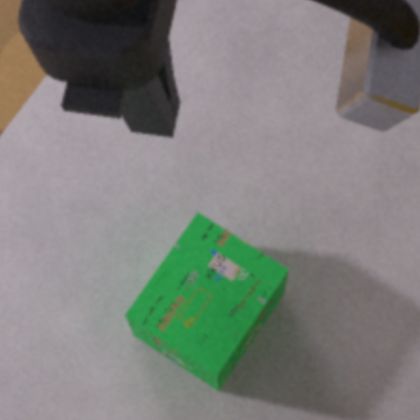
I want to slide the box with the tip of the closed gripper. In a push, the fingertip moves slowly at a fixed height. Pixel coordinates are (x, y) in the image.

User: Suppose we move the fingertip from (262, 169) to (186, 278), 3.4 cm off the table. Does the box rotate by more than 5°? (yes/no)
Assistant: yes
